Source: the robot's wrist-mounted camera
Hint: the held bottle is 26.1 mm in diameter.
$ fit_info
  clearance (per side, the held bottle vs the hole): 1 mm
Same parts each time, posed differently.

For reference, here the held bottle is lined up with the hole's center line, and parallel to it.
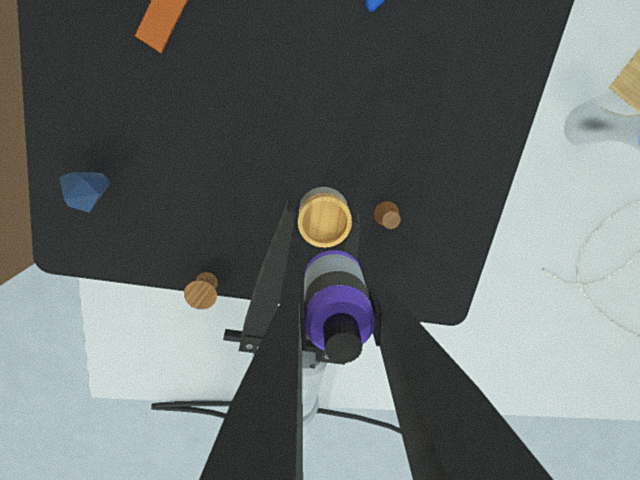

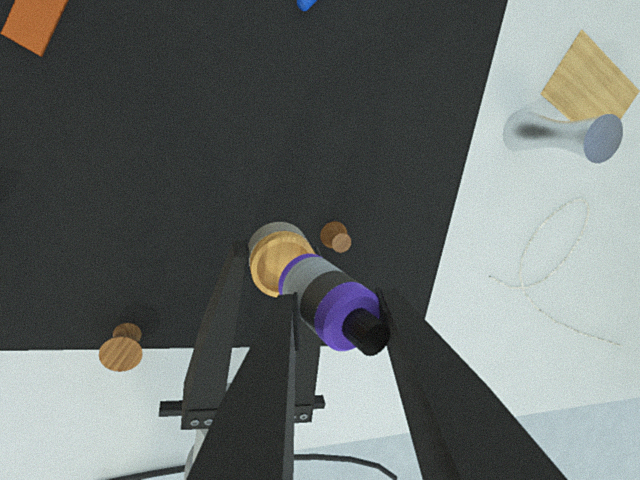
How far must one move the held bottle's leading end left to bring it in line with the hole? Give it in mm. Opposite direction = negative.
6
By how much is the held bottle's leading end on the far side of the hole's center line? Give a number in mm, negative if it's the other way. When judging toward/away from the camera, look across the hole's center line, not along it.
-1
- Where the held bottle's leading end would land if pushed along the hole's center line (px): (294, 261)
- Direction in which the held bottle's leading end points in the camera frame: [-0.51, -0.32, 0.80]
